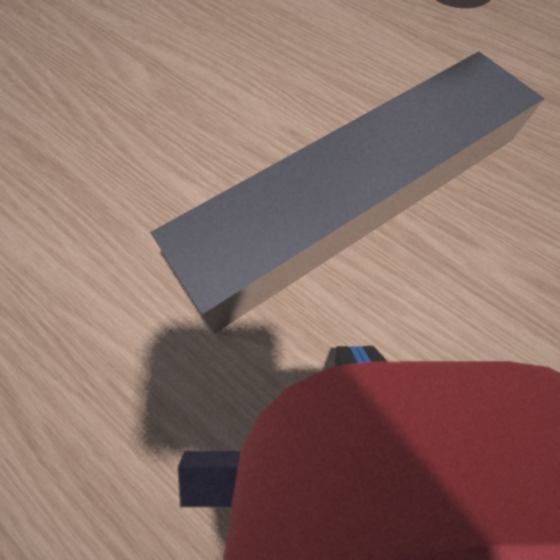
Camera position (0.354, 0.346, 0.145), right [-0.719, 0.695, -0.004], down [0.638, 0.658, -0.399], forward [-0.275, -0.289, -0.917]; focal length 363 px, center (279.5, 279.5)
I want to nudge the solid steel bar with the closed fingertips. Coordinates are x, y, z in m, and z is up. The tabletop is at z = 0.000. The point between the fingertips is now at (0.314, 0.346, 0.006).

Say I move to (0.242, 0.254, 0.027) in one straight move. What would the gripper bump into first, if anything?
The solid steel bar

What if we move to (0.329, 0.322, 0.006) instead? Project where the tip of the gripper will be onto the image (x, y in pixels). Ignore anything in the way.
(286, 339)

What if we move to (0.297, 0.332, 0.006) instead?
(358, 304)

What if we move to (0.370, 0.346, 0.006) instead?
(247, 470)

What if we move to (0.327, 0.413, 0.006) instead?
(487, 536)
